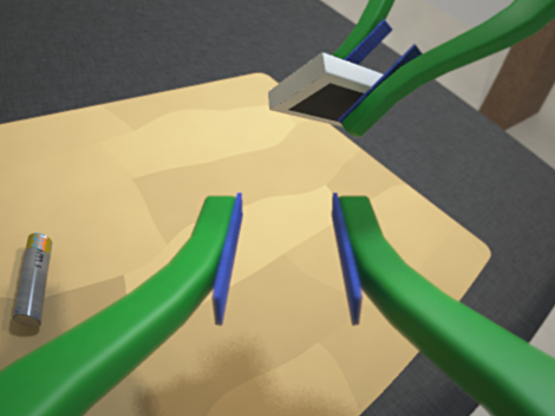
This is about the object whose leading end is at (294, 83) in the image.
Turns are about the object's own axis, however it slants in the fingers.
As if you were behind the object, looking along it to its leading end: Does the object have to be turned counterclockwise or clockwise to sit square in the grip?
clockwise

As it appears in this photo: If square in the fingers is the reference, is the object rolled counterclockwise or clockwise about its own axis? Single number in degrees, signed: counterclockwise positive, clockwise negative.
-30

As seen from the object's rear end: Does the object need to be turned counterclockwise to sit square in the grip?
no
